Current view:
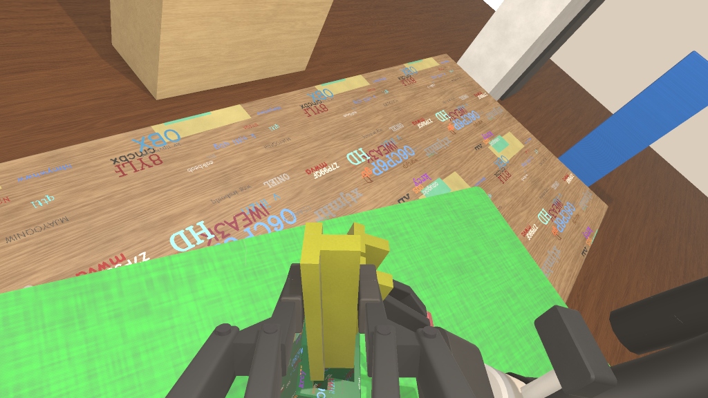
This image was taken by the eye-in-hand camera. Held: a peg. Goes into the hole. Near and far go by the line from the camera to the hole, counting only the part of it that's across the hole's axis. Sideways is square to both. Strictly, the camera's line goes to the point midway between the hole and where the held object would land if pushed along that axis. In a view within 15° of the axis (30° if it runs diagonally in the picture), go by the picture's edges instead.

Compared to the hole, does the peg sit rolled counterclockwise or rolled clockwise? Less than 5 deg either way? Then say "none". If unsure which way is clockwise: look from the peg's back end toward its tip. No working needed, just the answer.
none
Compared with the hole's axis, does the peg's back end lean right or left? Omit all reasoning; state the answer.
Left
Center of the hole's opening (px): (334, 369)
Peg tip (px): (333, 360)
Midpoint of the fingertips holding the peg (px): (333, 278)
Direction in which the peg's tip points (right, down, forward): [-0.03, 0.78, 0.63]
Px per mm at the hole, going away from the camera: 1.7
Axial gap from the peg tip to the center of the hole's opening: 8 mm
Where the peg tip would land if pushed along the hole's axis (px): (328, 366)
